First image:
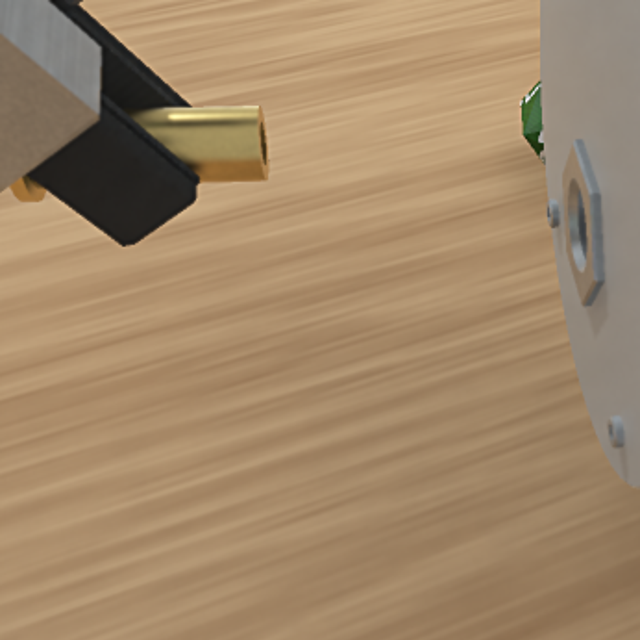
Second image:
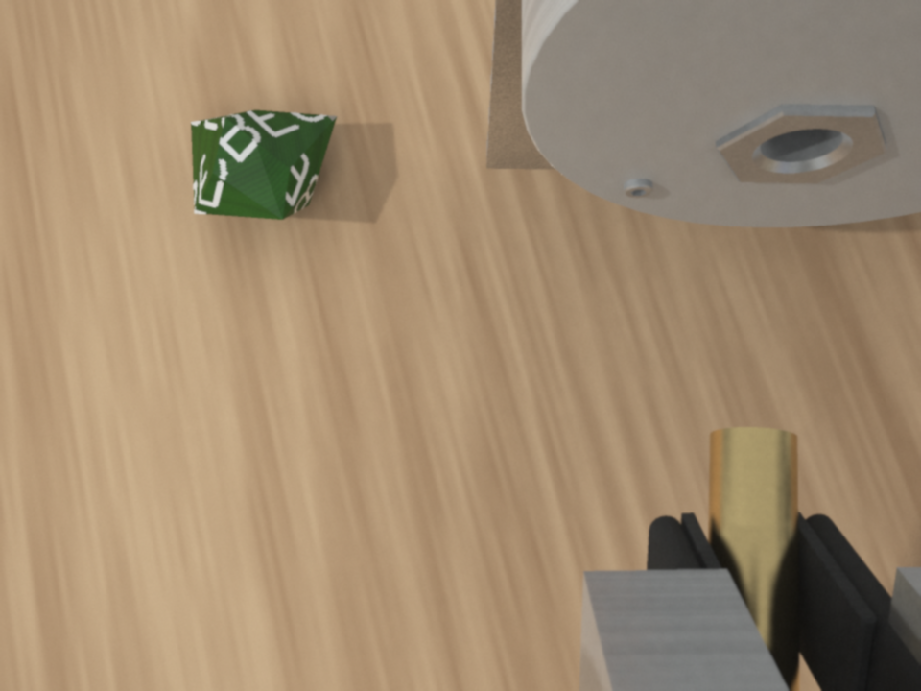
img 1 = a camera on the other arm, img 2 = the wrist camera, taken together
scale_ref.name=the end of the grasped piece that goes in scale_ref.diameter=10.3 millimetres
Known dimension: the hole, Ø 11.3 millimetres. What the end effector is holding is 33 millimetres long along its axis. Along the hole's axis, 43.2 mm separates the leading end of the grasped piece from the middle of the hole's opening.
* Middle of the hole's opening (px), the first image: (577, 225)
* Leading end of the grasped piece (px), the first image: (263, 143)
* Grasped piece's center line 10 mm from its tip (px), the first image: (190, 145)
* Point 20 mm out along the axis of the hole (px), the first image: (441, 237)
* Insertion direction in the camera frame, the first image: [0.98, -0.12, 0.19]
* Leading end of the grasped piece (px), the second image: (753, 435)
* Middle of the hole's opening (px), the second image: (801, 152)
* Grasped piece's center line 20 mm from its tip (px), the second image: (752, 604)
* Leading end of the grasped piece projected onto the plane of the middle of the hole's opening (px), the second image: (731, 119)
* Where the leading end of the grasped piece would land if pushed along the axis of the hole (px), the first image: (563, 122)
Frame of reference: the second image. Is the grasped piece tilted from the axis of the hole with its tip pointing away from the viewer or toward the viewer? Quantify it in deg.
Away, 1°
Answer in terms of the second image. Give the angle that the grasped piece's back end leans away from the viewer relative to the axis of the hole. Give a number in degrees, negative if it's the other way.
-1
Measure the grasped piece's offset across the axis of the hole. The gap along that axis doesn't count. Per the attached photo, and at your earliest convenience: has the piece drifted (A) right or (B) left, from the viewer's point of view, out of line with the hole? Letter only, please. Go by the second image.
B
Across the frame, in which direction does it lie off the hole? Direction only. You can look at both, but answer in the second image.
left
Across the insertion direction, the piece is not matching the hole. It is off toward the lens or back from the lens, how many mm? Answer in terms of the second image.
Toward the lens, 12.7 mm.
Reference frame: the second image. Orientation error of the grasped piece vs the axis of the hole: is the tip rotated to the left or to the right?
Right
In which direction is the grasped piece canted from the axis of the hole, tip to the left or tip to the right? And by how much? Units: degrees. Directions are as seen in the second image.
Right, 4°
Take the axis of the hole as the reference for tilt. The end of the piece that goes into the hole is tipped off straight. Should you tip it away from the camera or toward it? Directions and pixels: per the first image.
away
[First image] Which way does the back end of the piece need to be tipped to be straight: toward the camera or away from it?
The back end needs to be tipped toward the camera.
